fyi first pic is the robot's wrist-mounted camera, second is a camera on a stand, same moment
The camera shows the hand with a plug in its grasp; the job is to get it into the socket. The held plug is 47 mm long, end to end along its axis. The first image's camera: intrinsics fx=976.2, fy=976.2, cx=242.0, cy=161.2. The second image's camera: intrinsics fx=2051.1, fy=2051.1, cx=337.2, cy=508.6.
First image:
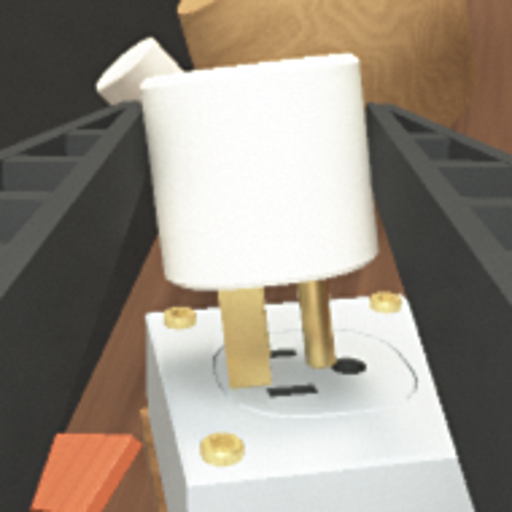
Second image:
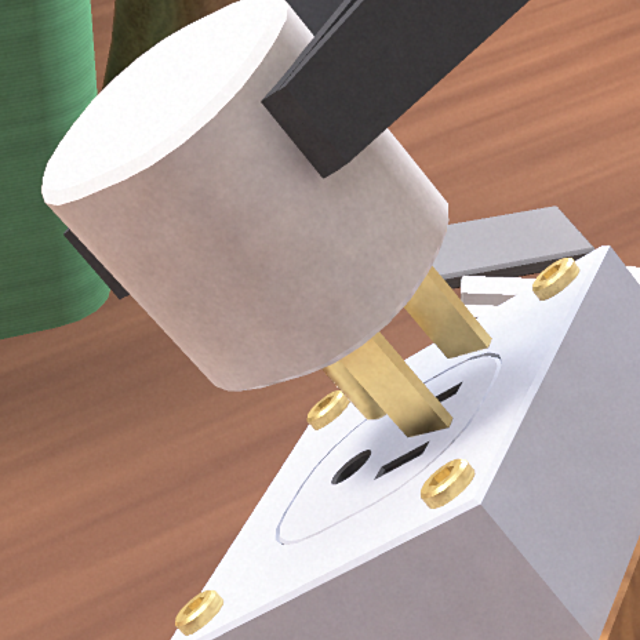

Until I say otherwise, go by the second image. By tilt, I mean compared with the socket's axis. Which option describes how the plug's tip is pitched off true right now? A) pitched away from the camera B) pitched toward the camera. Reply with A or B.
A
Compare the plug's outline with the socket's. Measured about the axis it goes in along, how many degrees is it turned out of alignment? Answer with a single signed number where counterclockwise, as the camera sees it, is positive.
-12 degrees
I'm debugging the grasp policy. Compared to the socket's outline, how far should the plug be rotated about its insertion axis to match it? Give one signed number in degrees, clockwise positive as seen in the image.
-12°
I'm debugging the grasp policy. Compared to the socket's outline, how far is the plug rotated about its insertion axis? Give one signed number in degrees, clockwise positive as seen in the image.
12°
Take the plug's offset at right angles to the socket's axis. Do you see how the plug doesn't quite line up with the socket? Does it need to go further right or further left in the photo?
It needs to go further left.
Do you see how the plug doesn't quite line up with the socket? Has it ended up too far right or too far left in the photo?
It's ended up too far right.
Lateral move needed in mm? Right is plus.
-6.5 mm
